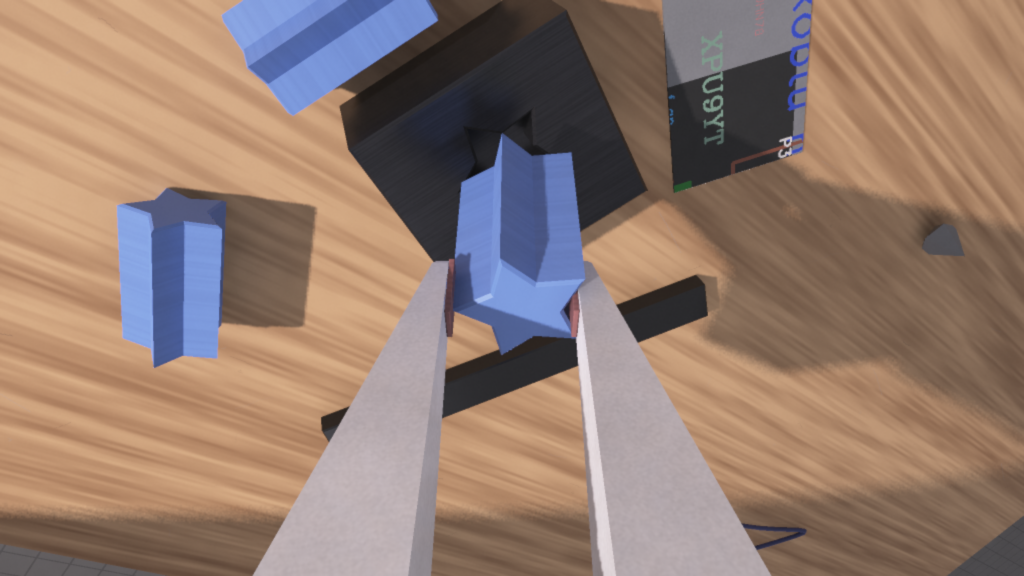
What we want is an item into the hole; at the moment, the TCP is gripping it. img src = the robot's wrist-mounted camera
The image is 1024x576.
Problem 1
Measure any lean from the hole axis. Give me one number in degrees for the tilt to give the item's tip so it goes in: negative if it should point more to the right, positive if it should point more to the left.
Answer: +15.2°
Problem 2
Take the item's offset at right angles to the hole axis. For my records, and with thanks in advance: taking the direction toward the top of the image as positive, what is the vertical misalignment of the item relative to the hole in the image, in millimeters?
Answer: +2.1 mm
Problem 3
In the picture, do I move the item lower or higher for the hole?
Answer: Move it lower in the picture.
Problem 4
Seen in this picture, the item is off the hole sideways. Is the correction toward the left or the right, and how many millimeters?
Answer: Toward the right, 1.0 mm
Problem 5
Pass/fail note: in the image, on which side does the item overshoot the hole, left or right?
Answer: Left
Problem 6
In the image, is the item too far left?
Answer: Yes
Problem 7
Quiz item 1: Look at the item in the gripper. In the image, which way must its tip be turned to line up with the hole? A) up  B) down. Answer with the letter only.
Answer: B
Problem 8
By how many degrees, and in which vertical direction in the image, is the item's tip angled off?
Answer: 10.5° up
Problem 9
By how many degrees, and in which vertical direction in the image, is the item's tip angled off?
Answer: 10.5° up
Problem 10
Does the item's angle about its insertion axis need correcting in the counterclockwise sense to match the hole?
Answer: Yes.
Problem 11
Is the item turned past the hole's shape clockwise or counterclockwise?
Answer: clockwise
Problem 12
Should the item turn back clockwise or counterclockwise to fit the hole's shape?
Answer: counterclockwise
